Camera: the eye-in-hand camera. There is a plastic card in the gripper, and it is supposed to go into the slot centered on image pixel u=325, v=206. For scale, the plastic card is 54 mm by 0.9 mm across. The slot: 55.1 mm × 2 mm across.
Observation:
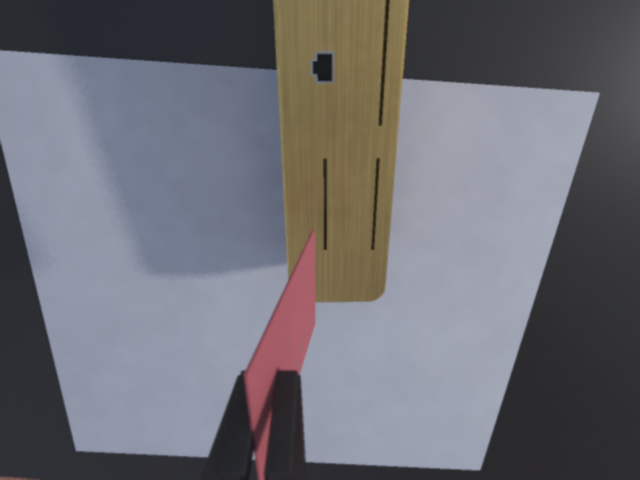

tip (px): x=314, y=278
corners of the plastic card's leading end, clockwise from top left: x=312, y=230, x=314, y=230, x=315, y=320, x=313, y=320
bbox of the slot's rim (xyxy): [323, 159, 326, 249]
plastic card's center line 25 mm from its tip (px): x=302, y=310
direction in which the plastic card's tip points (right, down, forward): [0.19, -0.46, 0.87]
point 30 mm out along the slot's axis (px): x=325, y=229
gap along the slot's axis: 44.6 mm
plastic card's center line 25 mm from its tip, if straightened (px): x=313, y=310
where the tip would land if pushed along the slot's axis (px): x=315, y=237
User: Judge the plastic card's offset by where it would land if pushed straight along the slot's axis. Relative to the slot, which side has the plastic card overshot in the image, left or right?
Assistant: Left
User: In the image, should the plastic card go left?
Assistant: No
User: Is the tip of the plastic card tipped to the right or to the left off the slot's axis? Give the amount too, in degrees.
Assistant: 10.8 degrees right
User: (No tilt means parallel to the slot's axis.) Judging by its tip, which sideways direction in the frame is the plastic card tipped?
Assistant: Right
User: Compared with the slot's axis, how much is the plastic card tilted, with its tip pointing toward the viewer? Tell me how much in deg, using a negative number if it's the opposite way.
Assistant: 1.3
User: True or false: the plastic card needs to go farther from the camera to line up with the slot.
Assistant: False
